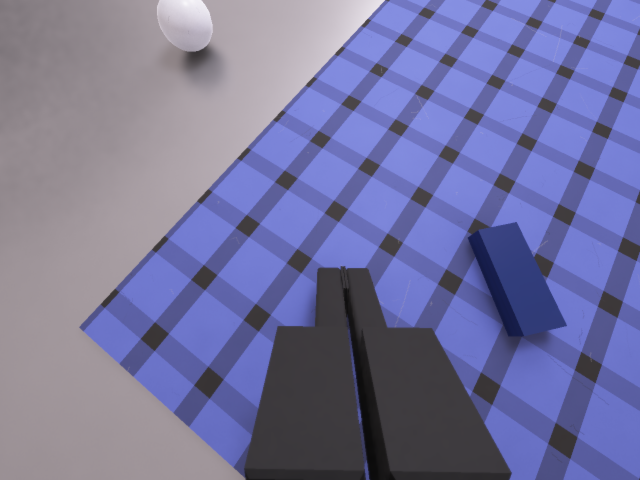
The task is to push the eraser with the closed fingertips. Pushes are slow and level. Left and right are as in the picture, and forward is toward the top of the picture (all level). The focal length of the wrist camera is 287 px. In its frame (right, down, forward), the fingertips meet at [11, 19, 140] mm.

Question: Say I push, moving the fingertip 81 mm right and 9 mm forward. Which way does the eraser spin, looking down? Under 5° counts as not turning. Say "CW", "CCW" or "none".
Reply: CW

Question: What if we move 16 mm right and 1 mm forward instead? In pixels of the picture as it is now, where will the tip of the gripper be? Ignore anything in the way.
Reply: [374, 278]
